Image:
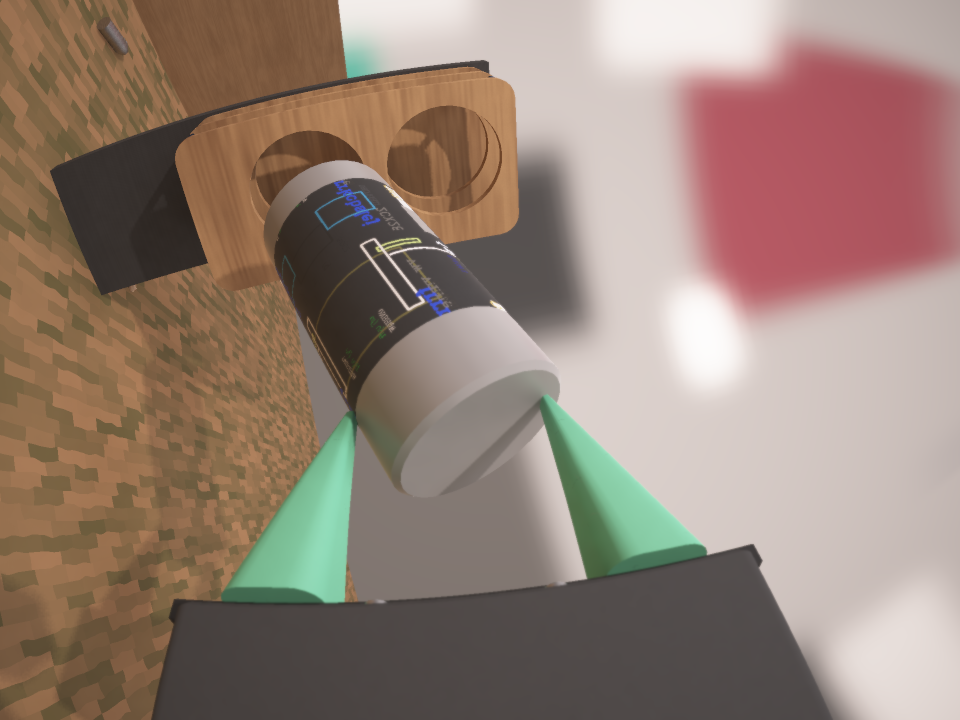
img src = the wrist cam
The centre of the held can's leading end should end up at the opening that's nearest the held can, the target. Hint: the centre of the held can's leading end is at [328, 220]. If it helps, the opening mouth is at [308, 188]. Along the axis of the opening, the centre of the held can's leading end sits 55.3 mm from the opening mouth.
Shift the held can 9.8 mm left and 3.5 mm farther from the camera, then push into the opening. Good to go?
No. Tilt the held can's tail end 19° left and 10° closer to the camera, pivoting on its leading end. Then make that move, and slide it straight in.
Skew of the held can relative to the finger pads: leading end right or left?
left
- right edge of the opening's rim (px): [367, 187]
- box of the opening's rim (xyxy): [250, 130, 367, 242]
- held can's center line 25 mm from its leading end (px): [348, 250]
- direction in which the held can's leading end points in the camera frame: [-0.55, -0.67, 0.50]
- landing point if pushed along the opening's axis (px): [326, 182]
